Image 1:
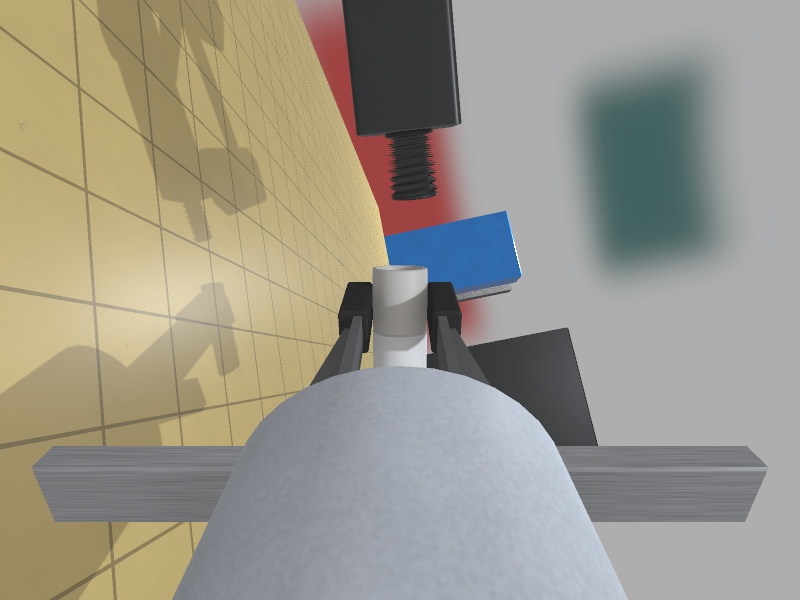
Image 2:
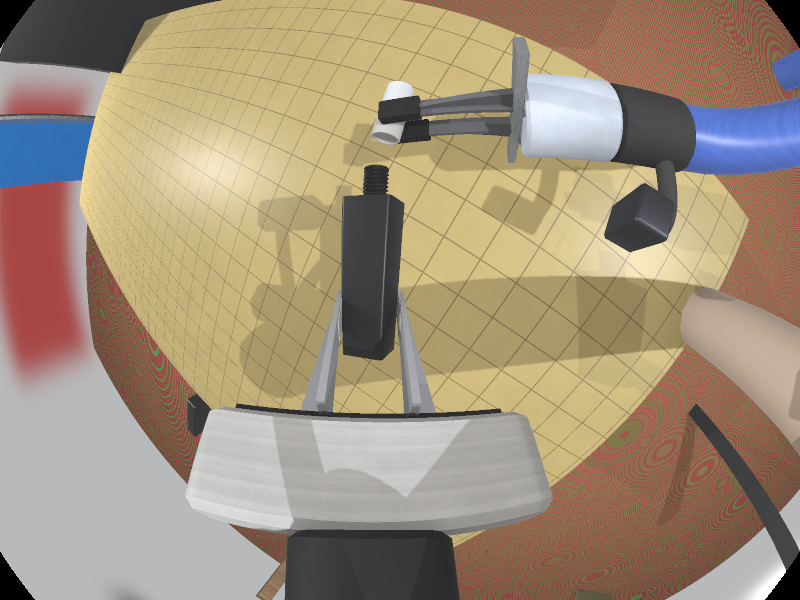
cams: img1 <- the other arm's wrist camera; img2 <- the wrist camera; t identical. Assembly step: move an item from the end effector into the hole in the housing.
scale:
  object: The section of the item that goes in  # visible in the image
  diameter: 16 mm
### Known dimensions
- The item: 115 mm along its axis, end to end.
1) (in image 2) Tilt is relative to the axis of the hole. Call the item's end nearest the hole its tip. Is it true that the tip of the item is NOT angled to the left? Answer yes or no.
no

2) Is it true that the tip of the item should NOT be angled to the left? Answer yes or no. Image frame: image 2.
yes

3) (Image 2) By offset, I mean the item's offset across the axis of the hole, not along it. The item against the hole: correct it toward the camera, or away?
away

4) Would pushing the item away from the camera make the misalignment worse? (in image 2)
No
